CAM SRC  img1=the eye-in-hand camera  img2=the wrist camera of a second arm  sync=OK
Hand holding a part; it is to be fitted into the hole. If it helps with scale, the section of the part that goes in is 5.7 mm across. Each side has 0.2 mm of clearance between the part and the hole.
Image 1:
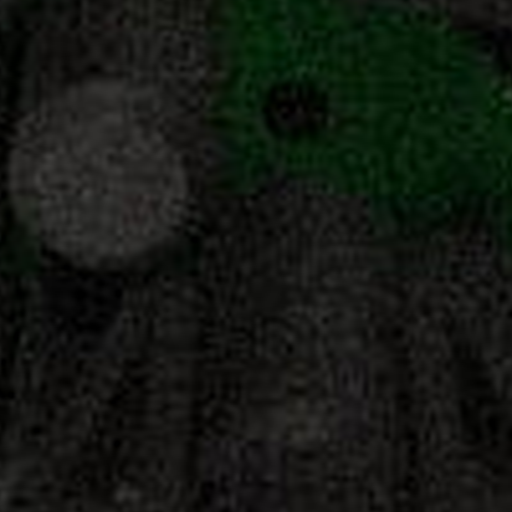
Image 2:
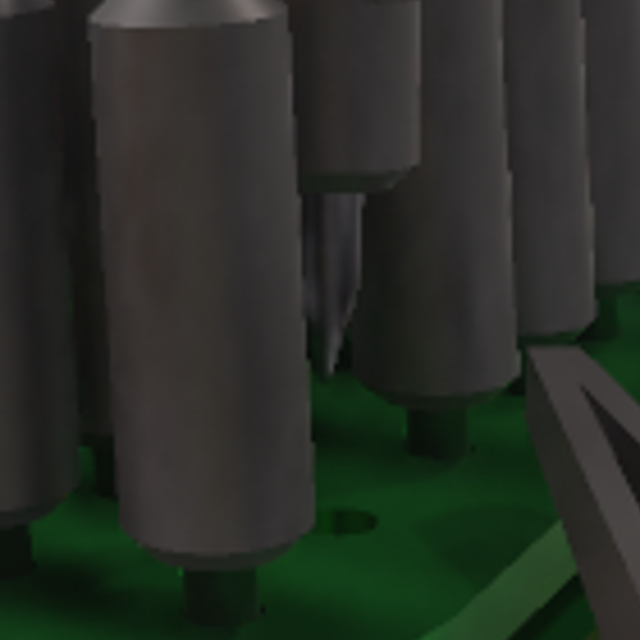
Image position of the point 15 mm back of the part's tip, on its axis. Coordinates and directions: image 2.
(326, 197)

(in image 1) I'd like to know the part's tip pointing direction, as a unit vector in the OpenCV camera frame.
[0.02, -0.20, 0.98]

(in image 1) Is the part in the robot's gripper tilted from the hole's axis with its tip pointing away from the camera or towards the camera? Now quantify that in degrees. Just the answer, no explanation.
4 degrees away

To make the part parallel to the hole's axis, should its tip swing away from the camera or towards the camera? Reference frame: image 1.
Towards

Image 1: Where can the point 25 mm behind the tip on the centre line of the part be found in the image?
(298, 302)

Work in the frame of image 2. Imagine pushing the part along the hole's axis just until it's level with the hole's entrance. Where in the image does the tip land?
(331, 522)

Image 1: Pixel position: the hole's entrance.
(294, 110)

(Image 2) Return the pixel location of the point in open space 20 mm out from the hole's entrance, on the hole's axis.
(327, 277)

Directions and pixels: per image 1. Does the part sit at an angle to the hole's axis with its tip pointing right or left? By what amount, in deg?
0 degrees

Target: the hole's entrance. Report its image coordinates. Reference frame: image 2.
(340, 521)

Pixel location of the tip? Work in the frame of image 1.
(293, 176)

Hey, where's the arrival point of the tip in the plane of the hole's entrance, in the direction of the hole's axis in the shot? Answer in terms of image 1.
(292, 118)

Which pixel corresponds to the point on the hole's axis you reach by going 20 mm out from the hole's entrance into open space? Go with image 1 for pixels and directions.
(297, 216)

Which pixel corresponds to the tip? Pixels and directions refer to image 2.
(323, 382)

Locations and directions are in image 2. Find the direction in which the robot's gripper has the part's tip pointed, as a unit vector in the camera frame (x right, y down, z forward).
[-0.01, 1.00, 0.03]

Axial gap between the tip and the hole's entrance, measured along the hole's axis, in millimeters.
11 mm
